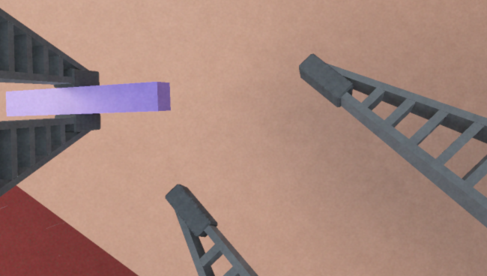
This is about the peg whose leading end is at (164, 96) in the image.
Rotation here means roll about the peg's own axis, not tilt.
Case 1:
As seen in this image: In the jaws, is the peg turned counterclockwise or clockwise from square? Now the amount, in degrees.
0 deg
